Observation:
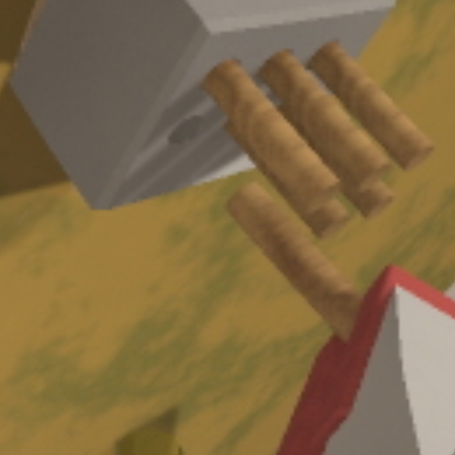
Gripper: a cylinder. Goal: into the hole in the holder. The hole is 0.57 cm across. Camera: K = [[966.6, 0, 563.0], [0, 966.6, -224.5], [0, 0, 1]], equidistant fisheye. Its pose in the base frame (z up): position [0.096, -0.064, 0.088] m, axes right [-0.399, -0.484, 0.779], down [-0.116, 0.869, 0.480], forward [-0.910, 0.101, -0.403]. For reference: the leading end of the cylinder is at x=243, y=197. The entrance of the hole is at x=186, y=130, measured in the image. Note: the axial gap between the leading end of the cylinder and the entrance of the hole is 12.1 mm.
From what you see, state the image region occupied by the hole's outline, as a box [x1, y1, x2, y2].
[168, 115, 203, 144]

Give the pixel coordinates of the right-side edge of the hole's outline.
x=203, y=117

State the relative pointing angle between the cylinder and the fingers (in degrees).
63°

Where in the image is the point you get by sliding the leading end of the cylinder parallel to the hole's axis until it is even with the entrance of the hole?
x=187, y=127

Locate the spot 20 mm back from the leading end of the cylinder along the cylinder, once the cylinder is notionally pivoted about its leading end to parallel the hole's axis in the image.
x=347, y=317

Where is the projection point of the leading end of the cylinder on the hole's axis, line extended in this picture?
x=241, y=200

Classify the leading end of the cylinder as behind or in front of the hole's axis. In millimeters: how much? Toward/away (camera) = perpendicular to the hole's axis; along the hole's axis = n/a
In front, 1 mm

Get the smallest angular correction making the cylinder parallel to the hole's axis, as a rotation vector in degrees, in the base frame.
[-5, -4, 0]

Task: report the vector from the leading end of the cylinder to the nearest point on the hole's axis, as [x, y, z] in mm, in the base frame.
[-0.2, 0.6, -0.1]

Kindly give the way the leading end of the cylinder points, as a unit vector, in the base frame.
[-0.06, -0.04, -1.00]

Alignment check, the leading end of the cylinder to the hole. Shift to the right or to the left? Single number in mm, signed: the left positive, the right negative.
0

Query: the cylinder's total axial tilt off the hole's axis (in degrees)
6°
